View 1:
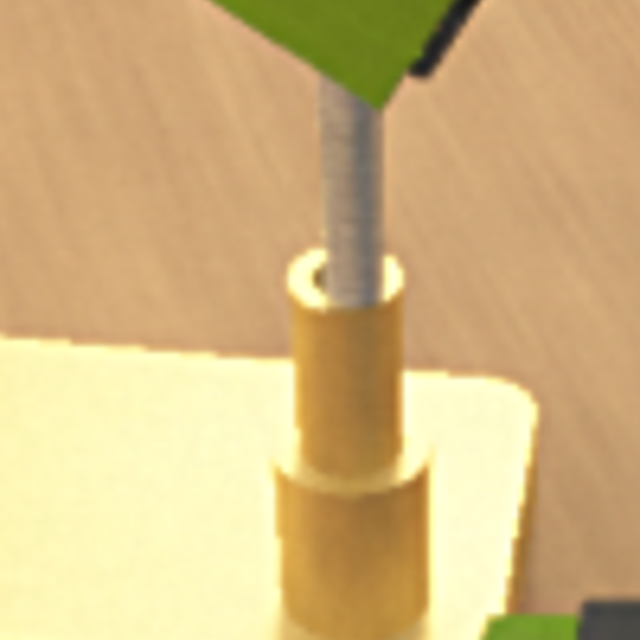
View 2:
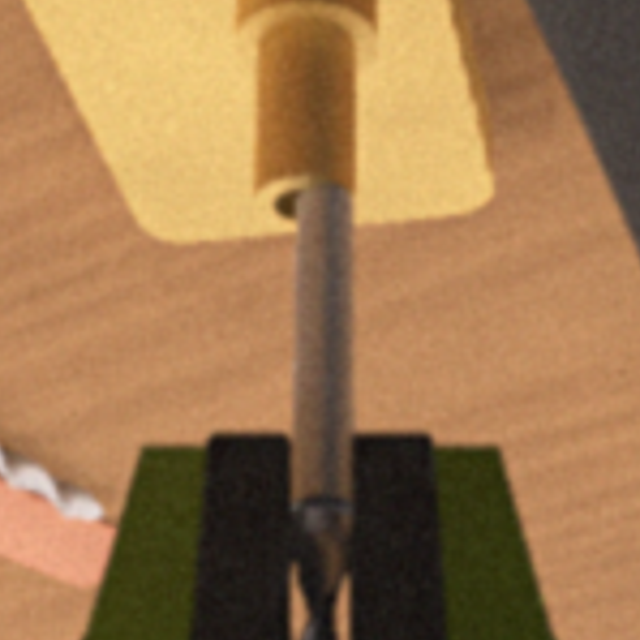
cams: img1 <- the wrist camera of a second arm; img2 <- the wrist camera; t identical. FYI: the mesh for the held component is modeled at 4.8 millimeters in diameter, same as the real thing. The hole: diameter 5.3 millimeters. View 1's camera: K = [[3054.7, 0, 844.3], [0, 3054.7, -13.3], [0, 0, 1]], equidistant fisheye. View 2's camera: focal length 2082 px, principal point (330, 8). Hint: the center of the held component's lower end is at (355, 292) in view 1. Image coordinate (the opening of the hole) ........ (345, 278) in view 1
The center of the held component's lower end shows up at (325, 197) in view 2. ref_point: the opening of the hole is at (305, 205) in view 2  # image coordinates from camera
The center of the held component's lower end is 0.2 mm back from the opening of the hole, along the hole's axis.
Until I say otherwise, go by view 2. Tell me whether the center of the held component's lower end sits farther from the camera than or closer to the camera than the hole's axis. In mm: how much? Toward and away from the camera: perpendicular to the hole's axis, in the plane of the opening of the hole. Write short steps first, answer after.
View 2: leading end at (325, 197), hole at (305, 205)
View 1: leading end at (355, 292), hole at (345, 278)
Let g be the gap along the axis, d the offset away from view 2's camera, and s the offset to the right in view 2
s ≈ 1.7 mm
In view 2 it looks -0.6 mm out along the axis: 0.85 g + 0.53 d = -0.6
In view 1 it looks 0.7 mm across the axis (right is positive): -0.93 d - 0.37 s = 0.7
Solving: g = 0.2 mm, d = -1.4 mm
Answer: Closer, 1.4 mm
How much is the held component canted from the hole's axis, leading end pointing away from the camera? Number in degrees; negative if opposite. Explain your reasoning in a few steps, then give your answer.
Leading end at (325, 197)
30 mm back along its center line: (322, 547)
If it were straight, that would be at (324, 547)
The difference has a component of 0.0 px closer to the camera
At about 5.55 px/mm, that's 0.0 / 5.55 = 0.0 mm
Its back end leans asin(0.0 / 30) = 0° that way
Answer: 0
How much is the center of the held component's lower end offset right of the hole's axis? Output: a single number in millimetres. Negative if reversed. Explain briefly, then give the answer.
Leading end at (325, 197), hole at (305, 205)
Gap along the axis ≈ 0.2 mm
Pushed straight in, it lands at (325, 195)
Its miss has a component of 20.5 px right
Scale that way ≈ 12.23 px/mm
Offset = 20.5 / 12.23 = 1.7 mm
Answer: +1.7
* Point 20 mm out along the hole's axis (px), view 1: (338, 53)
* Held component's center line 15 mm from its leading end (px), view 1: (351, 125)
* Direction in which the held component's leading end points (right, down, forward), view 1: [-0.07, 0.86, 0.50]
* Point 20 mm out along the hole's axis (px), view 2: (303, 428)
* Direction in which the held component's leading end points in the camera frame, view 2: [0.01, -0.79, 0.61]
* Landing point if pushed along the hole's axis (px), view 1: (355, 294)
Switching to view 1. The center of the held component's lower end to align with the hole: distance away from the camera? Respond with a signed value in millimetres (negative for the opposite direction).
+2.1
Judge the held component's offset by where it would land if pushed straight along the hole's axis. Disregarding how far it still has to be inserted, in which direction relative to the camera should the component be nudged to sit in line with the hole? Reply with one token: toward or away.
away
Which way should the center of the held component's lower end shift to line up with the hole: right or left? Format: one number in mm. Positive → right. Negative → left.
-0.7
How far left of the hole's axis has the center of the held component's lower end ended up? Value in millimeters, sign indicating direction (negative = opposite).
-0.7
